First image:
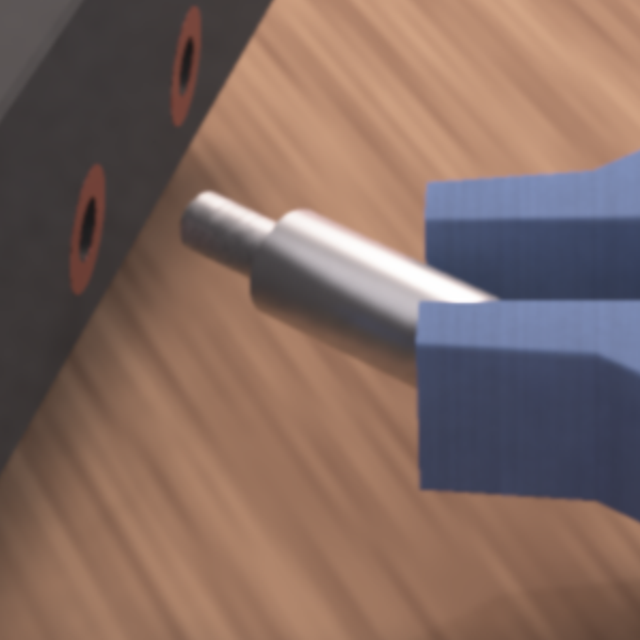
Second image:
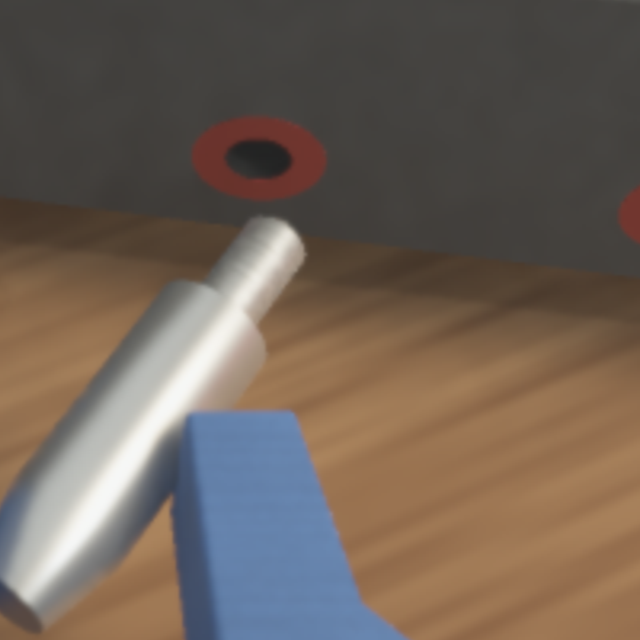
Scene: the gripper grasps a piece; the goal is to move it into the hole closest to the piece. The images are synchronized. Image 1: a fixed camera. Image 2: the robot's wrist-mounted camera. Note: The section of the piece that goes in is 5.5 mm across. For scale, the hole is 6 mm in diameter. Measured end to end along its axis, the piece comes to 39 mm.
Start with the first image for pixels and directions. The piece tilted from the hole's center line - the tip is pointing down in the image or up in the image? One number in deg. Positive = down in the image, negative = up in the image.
-14
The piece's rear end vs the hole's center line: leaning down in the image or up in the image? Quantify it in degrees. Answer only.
down, 14°
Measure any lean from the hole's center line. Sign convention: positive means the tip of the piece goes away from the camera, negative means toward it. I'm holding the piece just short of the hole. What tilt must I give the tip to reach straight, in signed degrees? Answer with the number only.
-26
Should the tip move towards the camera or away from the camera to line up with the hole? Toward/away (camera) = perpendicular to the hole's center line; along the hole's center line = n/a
towards
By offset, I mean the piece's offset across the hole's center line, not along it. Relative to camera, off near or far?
Far
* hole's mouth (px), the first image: (87, 229)
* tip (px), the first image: (194, 217)
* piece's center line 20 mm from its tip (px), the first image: (365, 300)
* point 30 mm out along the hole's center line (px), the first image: (416, 281)
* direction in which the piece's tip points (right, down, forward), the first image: [-0.69, -0.40, 0.60]
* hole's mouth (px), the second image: (258, 159)
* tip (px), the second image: (280, 234)
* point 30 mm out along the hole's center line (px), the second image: (249, 468)
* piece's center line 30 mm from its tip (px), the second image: (77, 506)
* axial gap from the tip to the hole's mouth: 9.4 mm
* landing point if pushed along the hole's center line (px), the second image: (281, 148)
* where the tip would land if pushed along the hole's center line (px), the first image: (93, 202)
